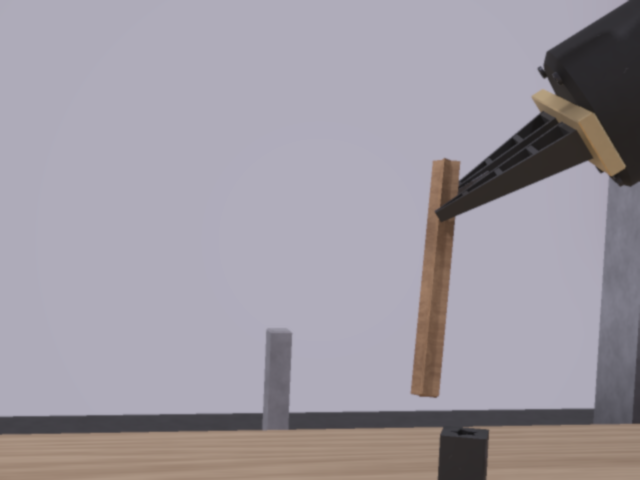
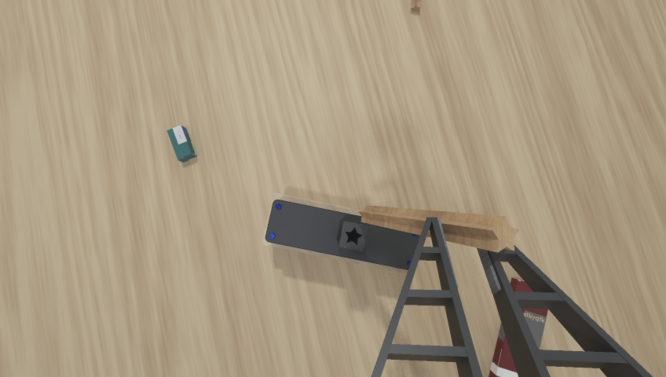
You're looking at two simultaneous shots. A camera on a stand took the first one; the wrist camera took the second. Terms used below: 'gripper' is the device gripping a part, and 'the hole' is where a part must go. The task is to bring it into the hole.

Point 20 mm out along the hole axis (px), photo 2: (357, 239)
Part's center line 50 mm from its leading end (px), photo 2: (420, 222)
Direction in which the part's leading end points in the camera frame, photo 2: [-0.33, 0.02, 0.94]
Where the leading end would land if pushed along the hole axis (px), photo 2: (363, 214)
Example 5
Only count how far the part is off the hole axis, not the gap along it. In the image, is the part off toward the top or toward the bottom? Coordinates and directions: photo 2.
Top
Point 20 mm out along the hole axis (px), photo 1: (467, 376)
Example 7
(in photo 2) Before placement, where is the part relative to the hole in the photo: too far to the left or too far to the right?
It's too far to the right.
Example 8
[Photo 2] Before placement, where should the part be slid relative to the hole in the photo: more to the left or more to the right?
It should be slid more to the left.
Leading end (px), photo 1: (425, 395)
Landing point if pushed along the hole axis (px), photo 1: (424, 426)
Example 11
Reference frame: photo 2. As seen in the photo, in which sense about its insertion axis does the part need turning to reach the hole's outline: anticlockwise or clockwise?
clockwise
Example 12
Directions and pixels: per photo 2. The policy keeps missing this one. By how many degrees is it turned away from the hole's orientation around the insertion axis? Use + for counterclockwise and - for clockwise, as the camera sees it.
11°
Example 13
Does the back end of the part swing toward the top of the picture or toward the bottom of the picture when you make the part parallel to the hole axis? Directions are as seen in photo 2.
Up
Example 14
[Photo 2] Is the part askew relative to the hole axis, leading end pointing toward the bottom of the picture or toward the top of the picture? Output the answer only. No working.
Up
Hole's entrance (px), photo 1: (464, 432)
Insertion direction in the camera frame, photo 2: [-0.02, 0.10, 0.99]
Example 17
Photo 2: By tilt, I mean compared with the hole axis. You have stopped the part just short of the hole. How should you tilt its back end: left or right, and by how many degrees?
Left, 18°
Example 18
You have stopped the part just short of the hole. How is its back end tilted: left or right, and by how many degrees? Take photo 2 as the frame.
Right, 18°
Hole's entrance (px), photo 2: (353, 236)
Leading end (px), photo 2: (366, 214)
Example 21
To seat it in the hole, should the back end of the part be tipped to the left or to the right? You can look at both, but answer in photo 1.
left
